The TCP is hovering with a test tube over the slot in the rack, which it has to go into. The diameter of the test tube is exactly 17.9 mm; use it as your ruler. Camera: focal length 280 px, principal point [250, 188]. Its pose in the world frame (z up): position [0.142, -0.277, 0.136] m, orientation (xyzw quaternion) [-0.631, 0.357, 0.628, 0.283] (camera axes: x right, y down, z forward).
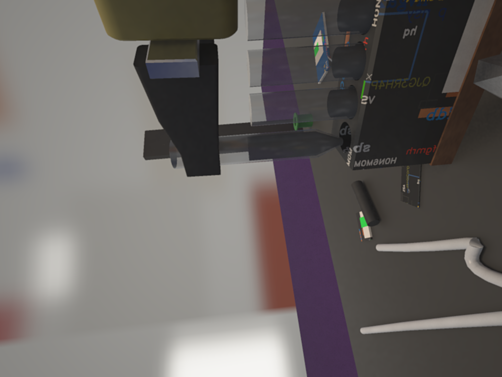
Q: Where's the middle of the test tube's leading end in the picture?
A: [341, 141]

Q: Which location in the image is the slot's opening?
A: [344, 137]

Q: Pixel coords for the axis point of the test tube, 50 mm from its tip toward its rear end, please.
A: [263, 147]

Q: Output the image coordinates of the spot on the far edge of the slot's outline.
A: [339, 137]

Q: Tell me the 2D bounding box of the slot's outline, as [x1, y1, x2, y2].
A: [339, 121, 351, 152]

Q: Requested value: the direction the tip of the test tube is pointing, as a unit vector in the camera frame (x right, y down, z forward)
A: [1.00, -0.08, 0.02]

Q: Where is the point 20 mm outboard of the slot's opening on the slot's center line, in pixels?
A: [313, 139]

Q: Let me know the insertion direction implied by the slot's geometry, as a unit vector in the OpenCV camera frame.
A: [0.99, -0.09, 0.05]

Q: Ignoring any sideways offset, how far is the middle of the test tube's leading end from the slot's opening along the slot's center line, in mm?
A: 1 mm

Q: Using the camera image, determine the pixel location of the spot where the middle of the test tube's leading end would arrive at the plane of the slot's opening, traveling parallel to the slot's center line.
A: [344, 141]

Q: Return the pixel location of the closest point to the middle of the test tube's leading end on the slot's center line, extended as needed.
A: [342, 137]

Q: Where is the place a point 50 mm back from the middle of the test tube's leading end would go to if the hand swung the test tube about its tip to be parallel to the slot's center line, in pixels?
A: [263, 147]

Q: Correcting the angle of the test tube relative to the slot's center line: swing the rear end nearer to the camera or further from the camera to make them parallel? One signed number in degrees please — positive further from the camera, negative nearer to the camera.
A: -2

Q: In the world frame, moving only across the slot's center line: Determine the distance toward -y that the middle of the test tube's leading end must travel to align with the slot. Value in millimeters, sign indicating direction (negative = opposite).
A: 0

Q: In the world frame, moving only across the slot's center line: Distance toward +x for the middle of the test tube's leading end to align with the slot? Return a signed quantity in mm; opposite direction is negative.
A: 3

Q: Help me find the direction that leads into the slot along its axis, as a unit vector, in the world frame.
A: [0.00, 0.00, -1.00]

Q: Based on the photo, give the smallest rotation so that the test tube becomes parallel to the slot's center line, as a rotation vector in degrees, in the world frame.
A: [2, 1, 0]

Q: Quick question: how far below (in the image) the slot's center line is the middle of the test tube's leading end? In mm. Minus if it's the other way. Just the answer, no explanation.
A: 2

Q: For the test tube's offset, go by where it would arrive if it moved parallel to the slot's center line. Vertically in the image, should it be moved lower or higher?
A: Higher

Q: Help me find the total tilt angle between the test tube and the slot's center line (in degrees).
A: 2°
